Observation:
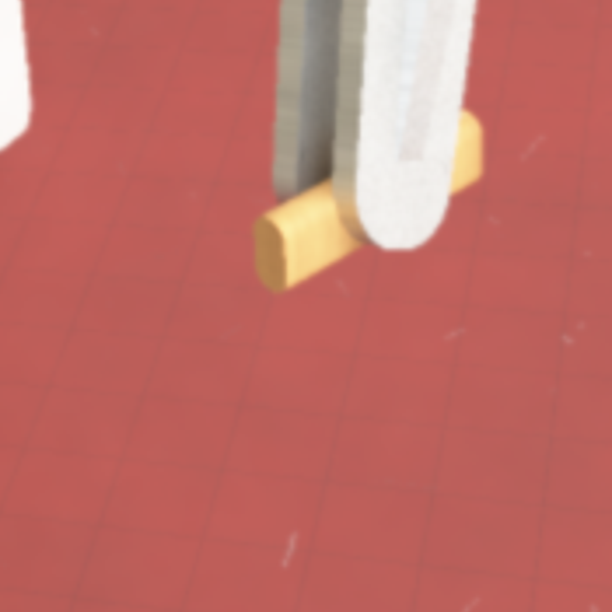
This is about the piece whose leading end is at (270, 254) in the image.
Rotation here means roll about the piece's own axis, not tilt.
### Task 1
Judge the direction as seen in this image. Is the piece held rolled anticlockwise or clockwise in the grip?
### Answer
Clockwise
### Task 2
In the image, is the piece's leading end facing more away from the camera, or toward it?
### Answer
Toward
